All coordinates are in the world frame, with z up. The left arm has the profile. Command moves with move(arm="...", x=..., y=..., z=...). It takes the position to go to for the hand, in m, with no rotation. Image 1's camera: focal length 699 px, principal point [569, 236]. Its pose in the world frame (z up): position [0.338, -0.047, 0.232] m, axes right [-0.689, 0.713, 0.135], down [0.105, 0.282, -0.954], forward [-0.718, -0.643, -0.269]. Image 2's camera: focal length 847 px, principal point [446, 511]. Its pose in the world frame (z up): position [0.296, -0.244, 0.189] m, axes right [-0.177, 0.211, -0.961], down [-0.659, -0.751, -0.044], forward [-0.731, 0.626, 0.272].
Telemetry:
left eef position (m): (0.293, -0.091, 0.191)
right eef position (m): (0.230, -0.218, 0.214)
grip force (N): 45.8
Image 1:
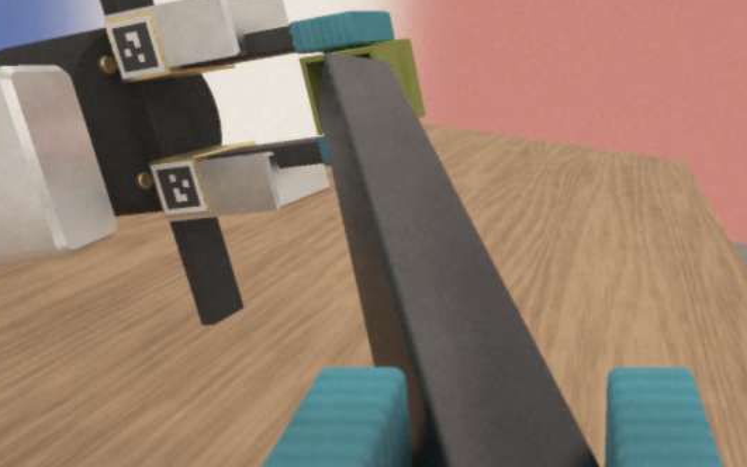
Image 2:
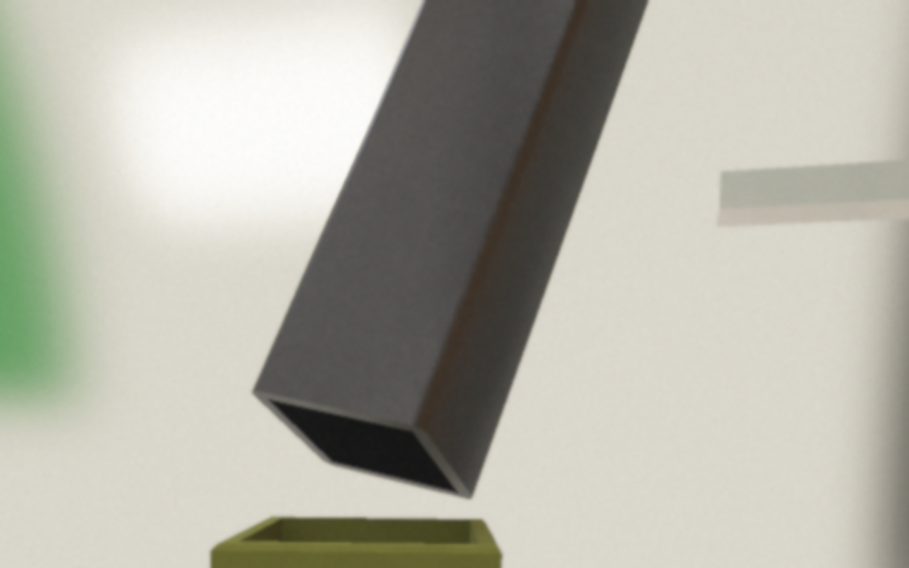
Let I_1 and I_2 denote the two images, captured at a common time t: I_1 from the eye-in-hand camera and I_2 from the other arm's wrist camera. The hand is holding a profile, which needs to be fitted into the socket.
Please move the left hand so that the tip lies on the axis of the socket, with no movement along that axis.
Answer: move(arm="left", x=0.296, y=-0.094, z=0.189)
